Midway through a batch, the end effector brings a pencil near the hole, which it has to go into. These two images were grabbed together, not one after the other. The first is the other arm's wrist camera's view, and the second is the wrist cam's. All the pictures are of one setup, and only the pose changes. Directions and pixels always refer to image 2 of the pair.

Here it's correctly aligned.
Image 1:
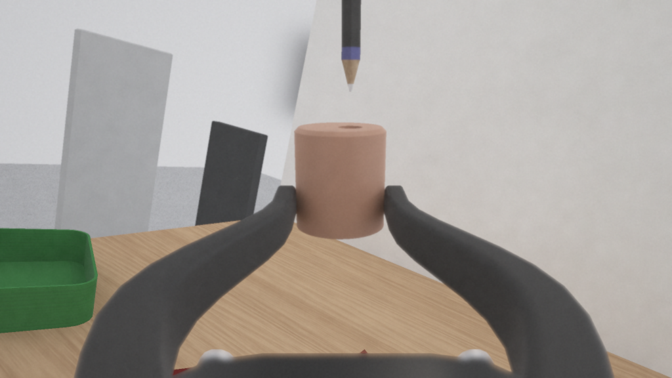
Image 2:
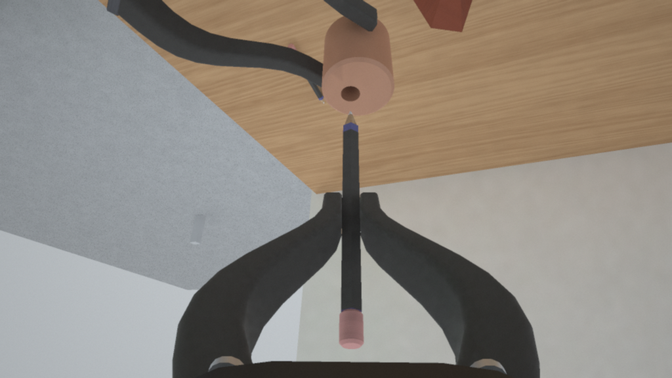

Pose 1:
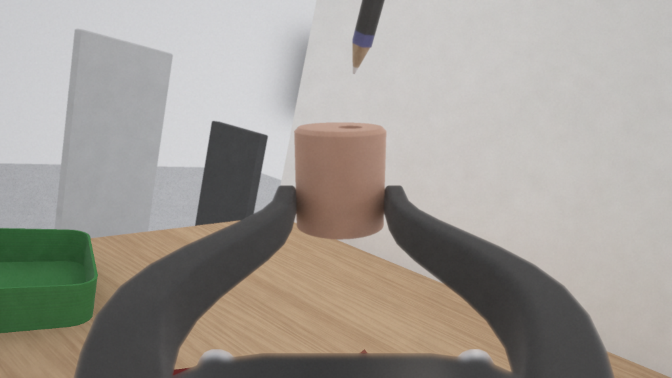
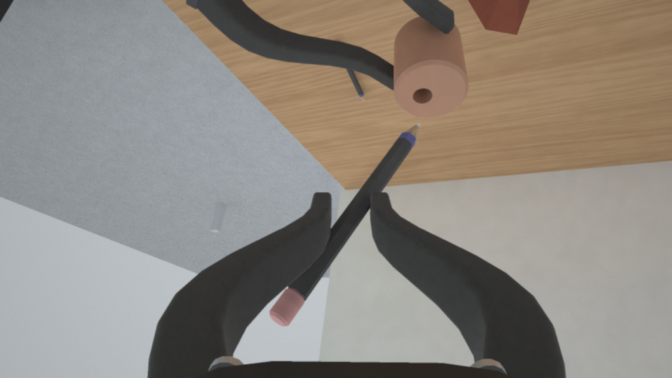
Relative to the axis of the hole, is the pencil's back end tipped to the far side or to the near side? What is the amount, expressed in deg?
near side, 6 deg
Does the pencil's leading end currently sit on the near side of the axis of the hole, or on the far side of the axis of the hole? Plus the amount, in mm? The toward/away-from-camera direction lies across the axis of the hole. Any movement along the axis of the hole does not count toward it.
near side, 0.5 mm
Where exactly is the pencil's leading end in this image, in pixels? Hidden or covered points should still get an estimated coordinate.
(419, 123)
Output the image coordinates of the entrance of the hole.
(422, 96)
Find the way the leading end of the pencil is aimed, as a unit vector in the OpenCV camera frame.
[0.52, -0.67, 0.53]
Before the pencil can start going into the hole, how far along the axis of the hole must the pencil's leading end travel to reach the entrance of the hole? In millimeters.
20.1 mm

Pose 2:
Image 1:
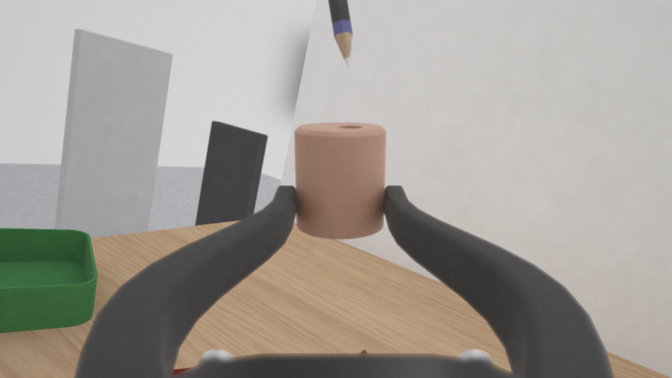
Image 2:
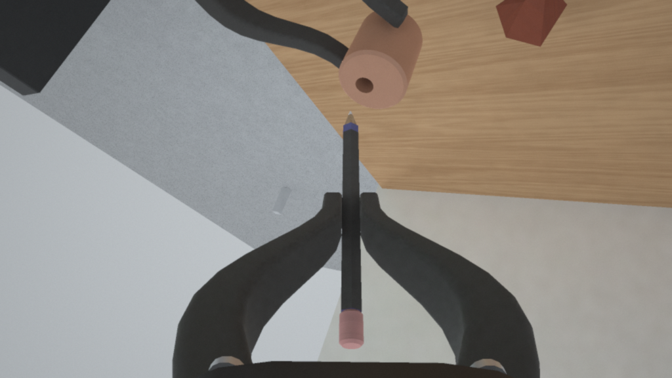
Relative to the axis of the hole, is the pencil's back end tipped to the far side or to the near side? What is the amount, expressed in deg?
near side, 6 deg
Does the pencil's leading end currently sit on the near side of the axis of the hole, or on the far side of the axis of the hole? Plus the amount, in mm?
near side, 1.1 mm
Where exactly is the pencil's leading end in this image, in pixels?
(350, 111)
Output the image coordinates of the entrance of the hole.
(364, 85)
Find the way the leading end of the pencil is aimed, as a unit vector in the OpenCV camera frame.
[0.02, -0.78, 0.62]
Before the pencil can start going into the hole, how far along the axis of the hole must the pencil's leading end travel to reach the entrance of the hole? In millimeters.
22.7 mm

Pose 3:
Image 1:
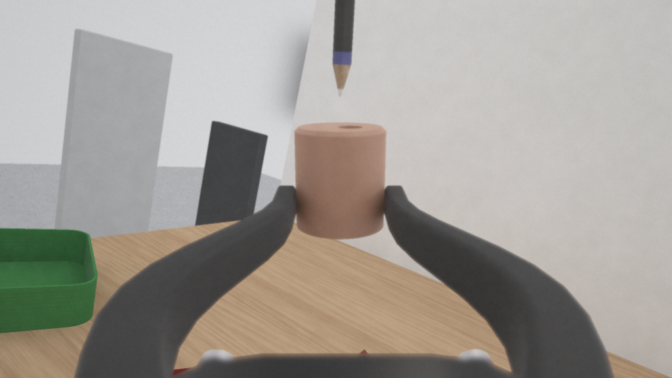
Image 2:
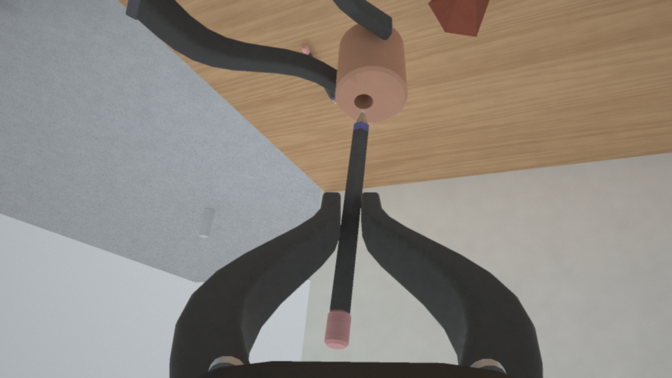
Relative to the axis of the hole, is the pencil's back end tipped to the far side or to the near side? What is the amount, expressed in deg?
far side, 1 deg
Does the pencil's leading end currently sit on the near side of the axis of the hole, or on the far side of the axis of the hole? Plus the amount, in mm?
near side, 4.8 mm
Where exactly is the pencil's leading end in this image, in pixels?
(363, 110)
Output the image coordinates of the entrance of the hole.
(363, 101)
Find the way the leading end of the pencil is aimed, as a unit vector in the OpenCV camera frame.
[0.11, -0.79, 0.60]
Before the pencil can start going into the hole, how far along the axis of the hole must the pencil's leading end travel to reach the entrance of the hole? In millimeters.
11.7 mm
